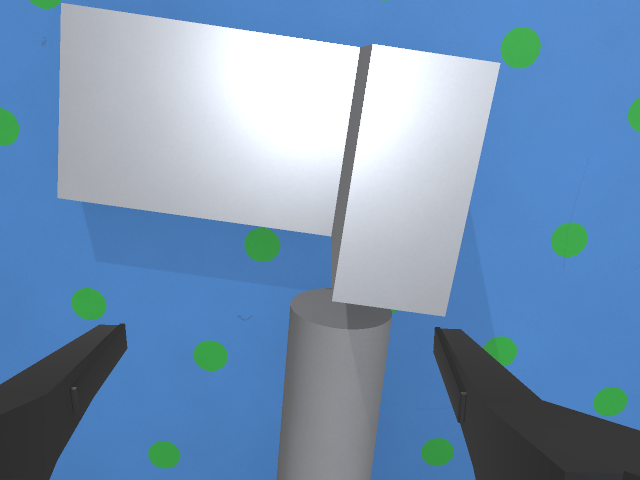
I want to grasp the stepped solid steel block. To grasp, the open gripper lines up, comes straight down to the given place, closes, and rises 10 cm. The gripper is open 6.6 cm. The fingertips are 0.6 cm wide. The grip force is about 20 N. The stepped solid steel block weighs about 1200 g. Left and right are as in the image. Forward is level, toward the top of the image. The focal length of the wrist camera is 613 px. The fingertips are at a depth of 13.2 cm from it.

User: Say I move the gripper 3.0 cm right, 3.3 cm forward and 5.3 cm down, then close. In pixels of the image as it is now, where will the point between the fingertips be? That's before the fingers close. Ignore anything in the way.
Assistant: [400, 148]

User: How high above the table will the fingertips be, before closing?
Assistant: 1.8 cm

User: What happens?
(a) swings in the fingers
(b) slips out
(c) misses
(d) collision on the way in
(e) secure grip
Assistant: e

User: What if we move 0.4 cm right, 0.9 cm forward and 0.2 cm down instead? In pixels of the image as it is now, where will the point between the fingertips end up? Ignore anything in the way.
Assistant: [298, 295]

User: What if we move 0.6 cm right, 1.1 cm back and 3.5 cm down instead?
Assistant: [313, 318]

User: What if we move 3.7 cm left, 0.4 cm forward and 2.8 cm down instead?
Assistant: [145, 272]
